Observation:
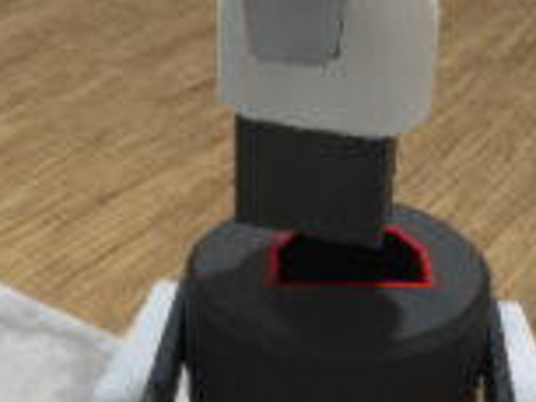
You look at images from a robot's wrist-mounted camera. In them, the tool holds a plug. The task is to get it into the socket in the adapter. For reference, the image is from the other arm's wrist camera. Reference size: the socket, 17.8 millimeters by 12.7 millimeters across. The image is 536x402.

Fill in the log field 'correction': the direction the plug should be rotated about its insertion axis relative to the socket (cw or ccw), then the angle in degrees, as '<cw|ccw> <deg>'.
ccw 18

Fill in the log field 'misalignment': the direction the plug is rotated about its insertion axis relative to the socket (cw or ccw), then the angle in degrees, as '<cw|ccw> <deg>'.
cw 18

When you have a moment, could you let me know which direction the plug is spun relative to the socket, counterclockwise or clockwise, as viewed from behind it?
Clockwise

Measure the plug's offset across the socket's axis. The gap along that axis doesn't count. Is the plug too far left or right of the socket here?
left

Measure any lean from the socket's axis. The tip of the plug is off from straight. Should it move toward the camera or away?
toward

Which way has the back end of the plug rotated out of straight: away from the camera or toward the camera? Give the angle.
Toward the camera, 3°

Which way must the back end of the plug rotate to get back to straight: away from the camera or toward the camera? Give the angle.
Away from the camera, 3°
